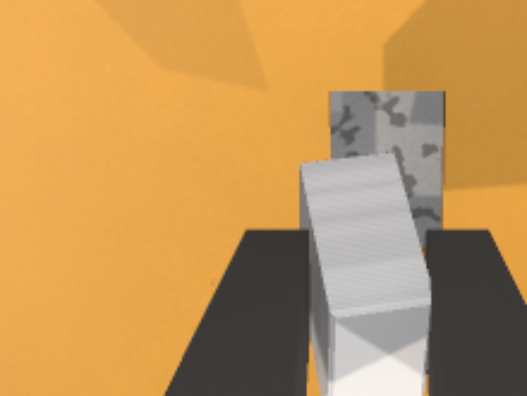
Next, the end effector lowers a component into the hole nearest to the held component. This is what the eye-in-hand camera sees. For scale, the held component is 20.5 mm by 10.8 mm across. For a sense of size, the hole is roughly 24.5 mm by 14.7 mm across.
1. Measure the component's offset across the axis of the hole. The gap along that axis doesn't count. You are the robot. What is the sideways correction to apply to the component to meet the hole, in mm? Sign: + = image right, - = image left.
+5.3 mm
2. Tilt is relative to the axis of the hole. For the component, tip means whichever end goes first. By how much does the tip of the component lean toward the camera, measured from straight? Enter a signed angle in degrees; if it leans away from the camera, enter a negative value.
21°
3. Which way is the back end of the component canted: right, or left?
It's canted right.
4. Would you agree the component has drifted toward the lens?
Yes
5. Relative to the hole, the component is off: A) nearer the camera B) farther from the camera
A
